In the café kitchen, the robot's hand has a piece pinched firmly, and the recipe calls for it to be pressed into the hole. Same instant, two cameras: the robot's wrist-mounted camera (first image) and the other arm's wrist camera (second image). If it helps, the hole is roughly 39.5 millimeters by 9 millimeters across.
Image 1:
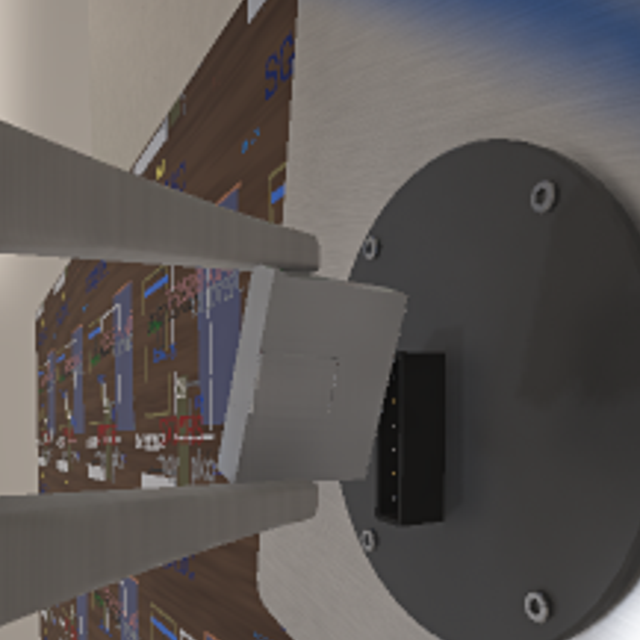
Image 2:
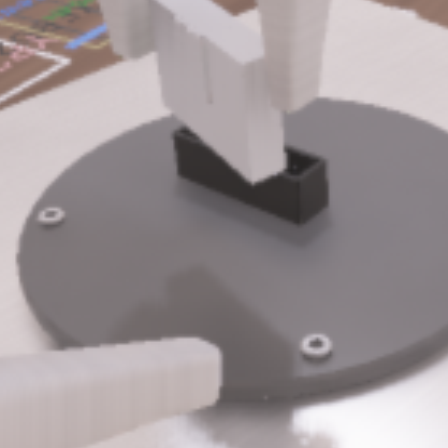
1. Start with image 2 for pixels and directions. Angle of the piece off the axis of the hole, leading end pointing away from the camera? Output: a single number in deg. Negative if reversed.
+5

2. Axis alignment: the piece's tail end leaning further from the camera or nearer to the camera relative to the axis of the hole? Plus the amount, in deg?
nearer, 5 degrees

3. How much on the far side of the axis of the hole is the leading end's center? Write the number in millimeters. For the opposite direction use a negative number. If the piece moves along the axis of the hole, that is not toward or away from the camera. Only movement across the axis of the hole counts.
-25.3

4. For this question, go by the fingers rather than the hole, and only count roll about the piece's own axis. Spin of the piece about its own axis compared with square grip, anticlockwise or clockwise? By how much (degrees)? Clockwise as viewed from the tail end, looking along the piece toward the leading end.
clockwise, 17 degrees

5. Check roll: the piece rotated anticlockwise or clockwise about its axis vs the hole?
clockwise

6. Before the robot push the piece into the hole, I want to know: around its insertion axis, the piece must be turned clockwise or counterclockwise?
Counterclockwise

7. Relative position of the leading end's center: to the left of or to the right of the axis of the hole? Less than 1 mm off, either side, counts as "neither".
left

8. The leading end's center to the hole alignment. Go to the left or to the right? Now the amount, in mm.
right, 5.9 mm
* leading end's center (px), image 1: (375, 384)
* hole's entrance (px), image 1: (388, 437)
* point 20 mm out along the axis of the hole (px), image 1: (316, 441)
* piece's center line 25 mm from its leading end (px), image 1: (266, 376)
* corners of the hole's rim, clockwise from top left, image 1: (379, 358), (399, 357), (398, 520), (378, 514)
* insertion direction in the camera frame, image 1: [0.87, -0.01, 0.50]
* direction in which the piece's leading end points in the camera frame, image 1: [0.83, 0.05, 0.55]
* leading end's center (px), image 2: (221, 136)
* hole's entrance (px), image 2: (247, 145)
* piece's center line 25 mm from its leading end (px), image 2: (210, 38)
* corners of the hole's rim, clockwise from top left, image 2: (178, 132), (202, 117), (320, 160), (297, 177)
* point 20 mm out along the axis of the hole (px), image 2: (240, 74)
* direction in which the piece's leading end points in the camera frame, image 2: [0.06, 0.83, 0.55]
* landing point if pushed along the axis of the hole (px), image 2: (228, 203)
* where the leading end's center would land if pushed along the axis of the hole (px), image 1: (444, 384)

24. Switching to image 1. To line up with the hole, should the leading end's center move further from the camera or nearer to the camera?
further

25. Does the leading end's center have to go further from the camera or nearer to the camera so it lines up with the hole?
further
